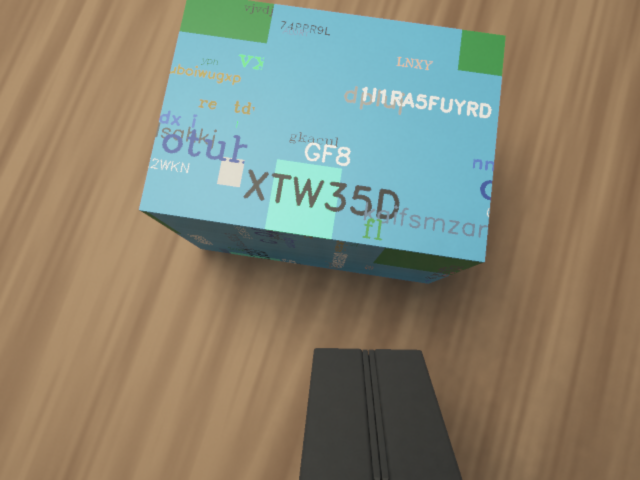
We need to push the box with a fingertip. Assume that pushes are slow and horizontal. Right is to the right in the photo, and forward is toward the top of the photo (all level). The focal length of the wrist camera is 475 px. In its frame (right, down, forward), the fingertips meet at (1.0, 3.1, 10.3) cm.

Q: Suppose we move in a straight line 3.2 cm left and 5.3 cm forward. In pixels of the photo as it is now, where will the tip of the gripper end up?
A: (223, 151)

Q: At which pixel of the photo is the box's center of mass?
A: (327, 160)

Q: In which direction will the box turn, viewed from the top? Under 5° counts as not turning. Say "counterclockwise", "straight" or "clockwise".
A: clockwise

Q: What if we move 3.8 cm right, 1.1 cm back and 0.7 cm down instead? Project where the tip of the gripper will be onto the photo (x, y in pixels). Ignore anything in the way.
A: (530, 431)
